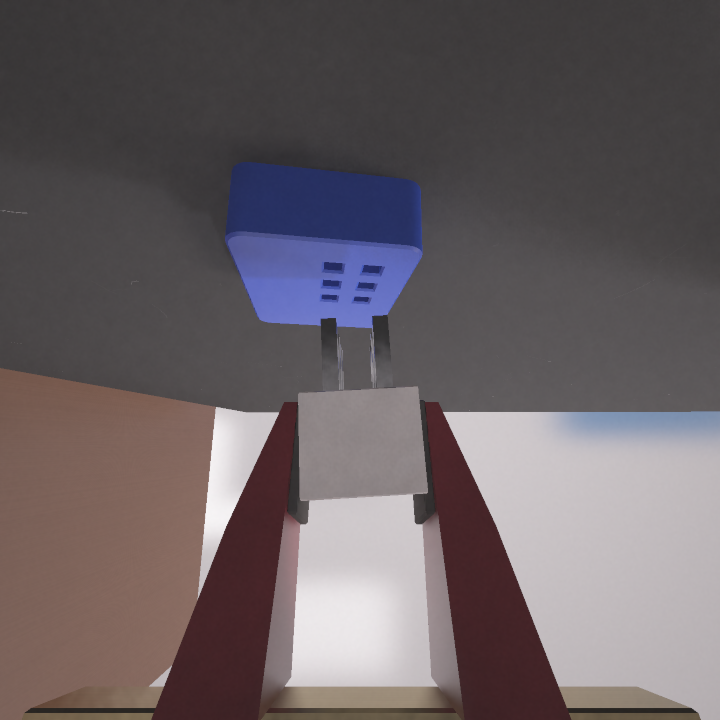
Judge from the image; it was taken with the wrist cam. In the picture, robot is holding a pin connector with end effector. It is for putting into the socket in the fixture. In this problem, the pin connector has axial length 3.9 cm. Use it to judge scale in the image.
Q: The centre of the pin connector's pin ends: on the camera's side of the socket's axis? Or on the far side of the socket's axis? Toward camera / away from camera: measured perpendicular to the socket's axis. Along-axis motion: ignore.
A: Camera's side
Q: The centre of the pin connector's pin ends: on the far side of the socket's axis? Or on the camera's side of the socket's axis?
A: Camera's side
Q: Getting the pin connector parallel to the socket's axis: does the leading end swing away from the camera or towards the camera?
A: Towards
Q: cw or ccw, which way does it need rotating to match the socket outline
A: cw
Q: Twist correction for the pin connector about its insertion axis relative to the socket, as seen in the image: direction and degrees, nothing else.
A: clockwise 7.8°
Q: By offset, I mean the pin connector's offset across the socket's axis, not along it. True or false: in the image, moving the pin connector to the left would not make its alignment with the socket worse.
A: True
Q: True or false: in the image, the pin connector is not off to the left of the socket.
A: True
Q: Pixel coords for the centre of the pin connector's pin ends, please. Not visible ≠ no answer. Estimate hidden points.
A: [355, 335]
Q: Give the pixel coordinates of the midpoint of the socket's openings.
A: [348, 285]
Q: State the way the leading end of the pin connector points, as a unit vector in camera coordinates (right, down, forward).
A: [-0.06, -0.97, 0.23]
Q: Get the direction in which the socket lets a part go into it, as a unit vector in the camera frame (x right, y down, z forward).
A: [0.01, -0.98, 0.21]
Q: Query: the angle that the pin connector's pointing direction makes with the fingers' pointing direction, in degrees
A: 17.3
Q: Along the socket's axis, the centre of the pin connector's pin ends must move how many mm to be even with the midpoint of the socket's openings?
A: 23.6 mm
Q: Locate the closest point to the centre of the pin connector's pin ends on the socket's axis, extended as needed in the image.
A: [347, 353]
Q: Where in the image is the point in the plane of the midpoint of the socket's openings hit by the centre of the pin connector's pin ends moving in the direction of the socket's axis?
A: [356, 255]
